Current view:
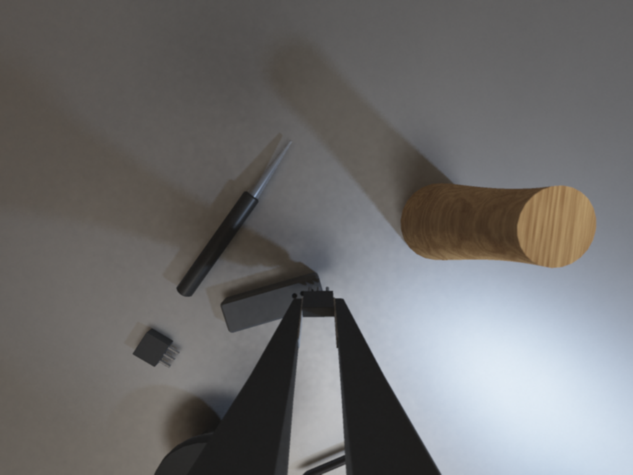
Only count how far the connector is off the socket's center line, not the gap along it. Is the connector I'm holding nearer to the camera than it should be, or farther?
It's nearer than it should be.
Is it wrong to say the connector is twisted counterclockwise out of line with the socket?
Yes
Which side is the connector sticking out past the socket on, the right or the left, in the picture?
right
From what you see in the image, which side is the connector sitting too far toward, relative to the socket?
The right
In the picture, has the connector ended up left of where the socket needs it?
No
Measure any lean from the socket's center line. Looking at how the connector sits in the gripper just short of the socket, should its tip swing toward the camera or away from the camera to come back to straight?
Its tip should swing 15.8° away from the camera.
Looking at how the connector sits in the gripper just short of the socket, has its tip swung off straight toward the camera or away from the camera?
Its tip has swung 15.8° toward the camera.
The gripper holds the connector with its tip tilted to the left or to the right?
The tip is tilted to the right.
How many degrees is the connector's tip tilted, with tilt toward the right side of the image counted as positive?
6.9°
